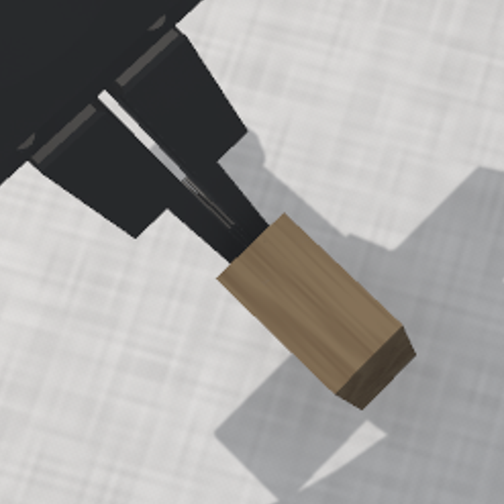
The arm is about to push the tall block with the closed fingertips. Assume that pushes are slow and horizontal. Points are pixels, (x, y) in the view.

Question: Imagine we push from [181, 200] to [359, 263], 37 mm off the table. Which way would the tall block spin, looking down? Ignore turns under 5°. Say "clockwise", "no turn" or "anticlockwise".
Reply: clockwise

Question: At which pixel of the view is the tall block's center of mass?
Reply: [326, 321]

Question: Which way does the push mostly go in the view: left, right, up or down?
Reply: right
